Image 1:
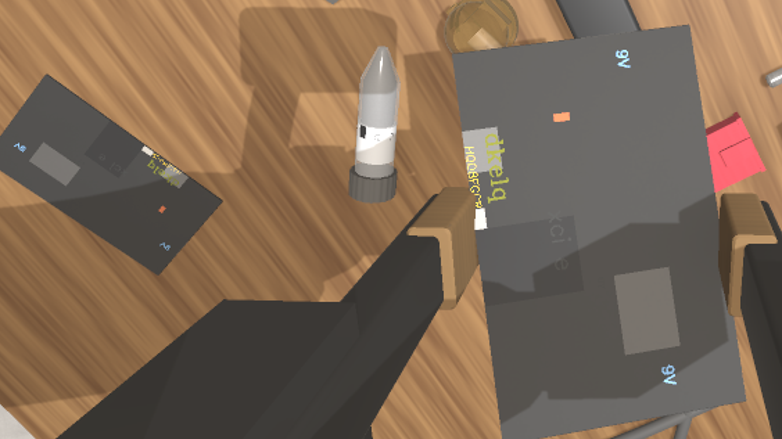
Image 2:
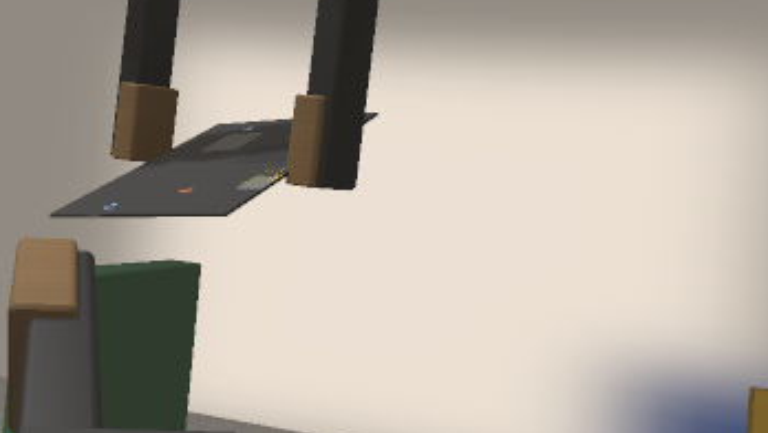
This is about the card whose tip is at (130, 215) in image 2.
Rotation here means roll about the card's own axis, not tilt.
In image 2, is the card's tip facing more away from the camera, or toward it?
toward

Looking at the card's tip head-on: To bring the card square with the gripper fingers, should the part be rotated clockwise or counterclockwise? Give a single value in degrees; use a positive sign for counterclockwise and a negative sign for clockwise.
-6

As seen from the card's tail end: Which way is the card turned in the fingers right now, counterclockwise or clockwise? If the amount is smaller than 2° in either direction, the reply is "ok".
clockwise

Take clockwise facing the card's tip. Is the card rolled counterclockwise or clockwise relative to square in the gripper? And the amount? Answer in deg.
6° counterclockwise
